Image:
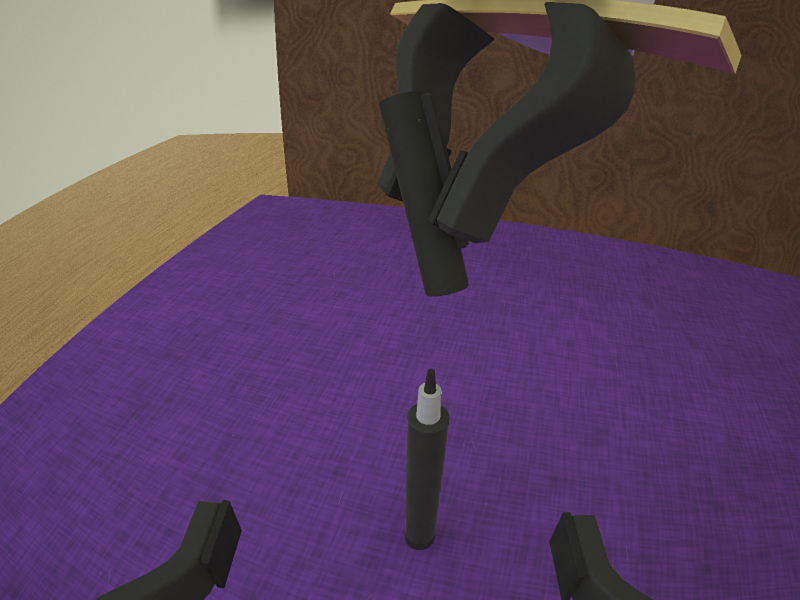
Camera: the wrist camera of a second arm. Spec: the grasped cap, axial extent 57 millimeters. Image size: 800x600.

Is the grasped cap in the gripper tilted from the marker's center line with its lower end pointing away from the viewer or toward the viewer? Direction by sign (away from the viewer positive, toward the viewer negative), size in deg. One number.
-20

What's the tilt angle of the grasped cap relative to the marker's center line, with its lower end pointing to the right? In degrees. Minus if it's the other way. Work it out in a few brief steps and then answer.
Lower end at (447, 290)
50 mm back along its center line: (406, 121)
If it were straight, that would be at (456, 116)
The difference has a component of 52.4 px to the left
At about 3.81 px/mm, that's 52.4 / 3.81 = 13.8 mm
Its upper end leans asin(13.8 / 50) = 16° that way, so its lower end points to the right
Answer: 16

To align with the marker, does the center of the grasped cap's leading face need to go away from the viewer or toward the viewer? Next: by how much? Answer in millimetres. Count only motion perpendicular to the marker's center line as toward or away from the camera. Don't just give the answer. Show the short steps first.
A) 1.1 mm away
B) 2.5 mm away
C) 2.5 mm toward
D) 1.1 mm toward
Lower end at (447, 290), marker at (431, 371)
Gap along the axis ≈ 29.9 mm
Pushed straight on, it lands at (441, 366)
Its miss has a component of 5.2 px away from the viewer
Scale that way ≈ 2.05 px/mm
Offset = 5.2 / 2.05 = 2.5 mm
Answer: C
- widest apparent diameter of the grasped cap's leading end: 45 px
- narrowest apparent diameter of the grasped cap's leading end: 9 px
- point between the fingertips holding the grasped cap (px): (425, 215)
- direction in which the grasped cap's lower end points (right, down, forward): [0.24, 0.95, 0.20]
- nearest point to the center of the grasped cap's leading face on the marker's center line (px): (435, 294)
